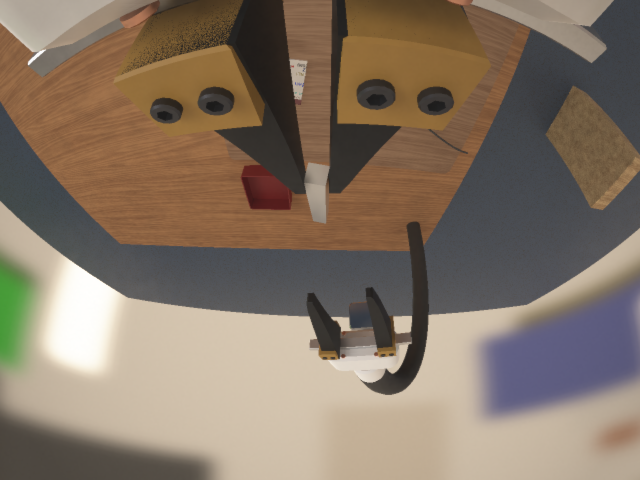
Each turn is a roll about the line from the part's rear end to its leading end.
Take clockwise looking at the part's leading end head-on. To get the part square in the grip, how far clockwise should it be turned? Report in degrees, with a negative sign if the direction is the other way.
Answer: 11
